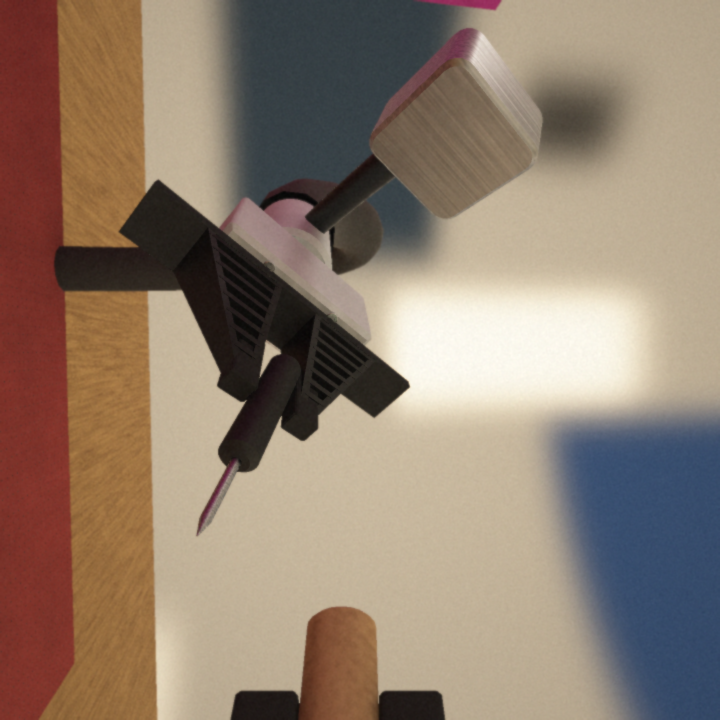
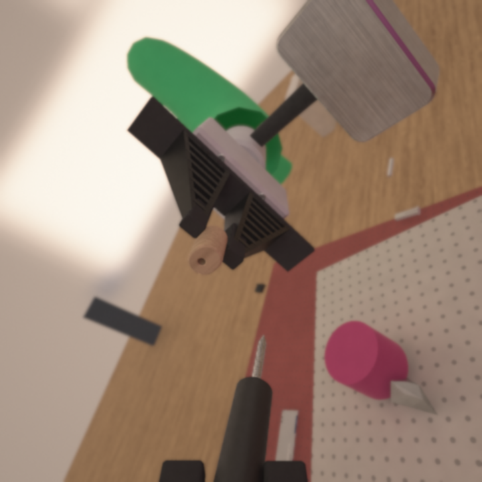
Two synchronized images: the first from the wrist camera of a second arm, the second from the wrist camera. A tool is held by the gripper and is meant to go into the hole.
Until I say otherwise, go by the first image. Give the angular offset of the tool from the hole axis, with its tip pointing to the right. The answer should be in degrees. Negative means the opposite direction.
-8
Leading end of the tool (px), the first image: (197, 535)
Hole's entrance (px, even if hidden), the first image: (345, 631)
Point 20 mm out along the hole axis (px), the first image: (347, 541)
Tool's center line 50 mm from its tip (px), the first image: (266, 402)
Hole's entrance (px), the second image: (201, 262)
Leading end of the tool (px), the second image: (263, 335)
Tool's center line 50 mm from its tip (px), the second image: (239, 474)
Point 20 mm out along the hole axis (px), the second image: (191, 292)
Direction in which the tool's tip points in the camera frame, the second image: [0.18, -0.39, 0.90]
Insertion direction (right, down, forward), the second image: [0.07, -0.47, 0.88]
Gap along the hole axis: 18.8 mm
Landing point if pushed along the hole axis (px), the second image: (264, 303)
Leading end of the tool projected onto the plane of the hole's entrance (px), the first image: (167, 621)
